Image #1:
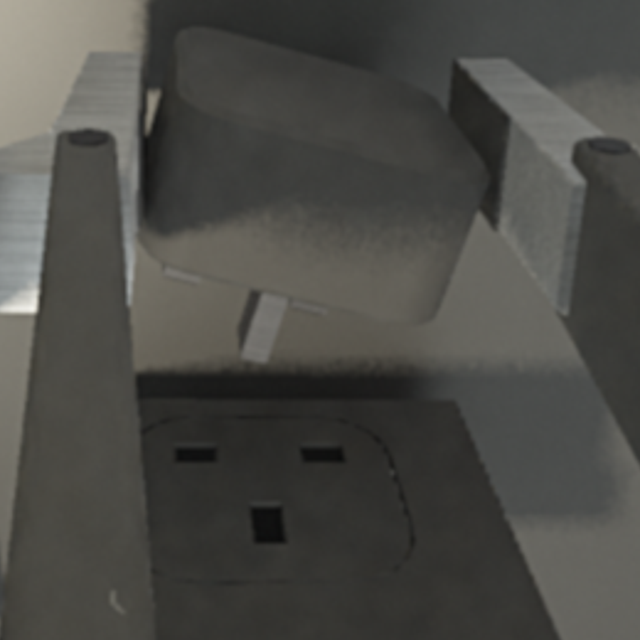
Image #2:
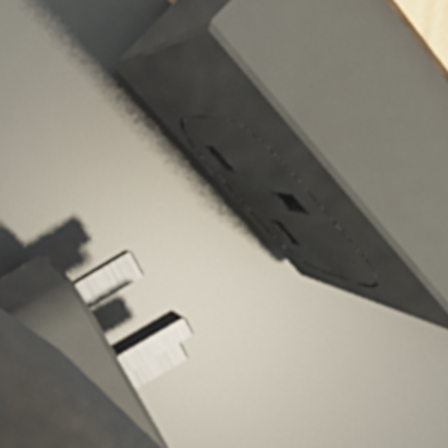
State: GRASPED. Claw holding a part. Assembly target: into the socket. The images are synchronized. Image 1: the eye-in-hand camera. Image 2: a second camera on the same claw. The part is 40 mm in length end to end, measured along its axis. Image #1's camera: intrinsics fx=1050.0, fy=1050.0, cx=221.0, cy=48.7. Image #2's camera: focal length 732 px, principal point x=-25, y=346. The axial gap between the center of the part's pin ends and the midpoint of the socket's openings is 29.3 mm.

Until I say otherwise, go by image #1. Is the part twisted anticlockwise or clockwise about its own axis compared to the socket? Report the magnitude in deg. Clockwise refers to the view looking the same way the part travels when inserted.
0.0°
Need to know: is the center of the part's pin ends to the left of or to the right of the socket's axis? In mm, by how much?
left, 4.0 mm
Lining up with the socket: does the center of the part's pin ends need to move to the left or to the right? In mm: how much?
right, 4.0 mm
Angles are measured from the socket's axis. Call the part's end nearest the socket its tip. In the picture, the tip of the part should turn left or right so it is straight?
right
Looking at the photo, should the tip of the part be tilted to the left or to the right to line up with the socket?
To the right.
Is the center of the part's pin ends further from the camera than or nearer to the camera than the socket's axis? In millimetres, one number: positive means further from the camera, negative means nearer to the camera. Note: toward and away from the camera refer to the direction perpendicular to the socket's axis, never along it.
2.2
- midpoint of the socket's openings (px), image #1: x=263, y=490
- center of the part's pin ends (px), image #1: x=247, y=322
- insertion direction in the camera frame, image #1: [-0.03, 0.96, 0.27]
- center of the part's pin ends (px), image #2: x=171, y=312
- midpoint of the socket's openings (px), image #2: x=272, y=199
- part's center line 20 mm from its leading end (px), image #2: x=89, y=361
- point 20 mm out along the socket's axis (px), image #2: x=197, y=271
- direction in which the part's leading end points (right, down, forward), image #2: [0.86, -0.51, -0.09]
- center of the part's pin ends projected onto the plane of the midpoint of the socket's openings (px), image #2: x=278, y=211
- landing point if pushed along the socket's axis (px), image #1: x=239, y=479
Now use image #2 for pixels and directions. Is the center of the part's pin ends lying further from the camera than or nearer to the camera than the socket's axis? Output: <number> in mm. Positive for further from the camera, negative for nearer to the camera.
3.8
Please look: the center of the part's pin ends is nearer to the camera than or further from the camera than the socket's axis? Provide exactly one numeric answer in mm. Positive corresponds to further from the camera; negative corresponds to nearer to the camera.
3.8
